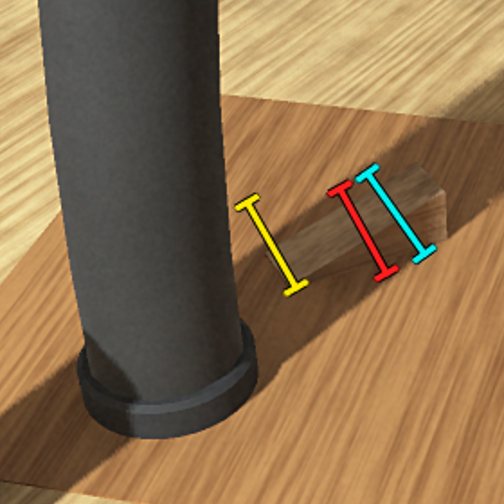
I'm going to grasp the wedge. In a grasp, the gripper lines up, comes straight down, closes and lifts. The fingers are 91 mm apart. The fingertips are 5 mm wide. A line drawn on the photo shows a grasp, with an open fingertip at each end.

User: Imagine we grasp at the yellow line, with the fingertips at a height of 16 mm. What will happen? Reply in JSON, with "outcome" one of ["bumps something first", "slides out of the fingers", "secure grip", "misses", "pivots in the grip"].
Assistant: {"outcome": "misses"}
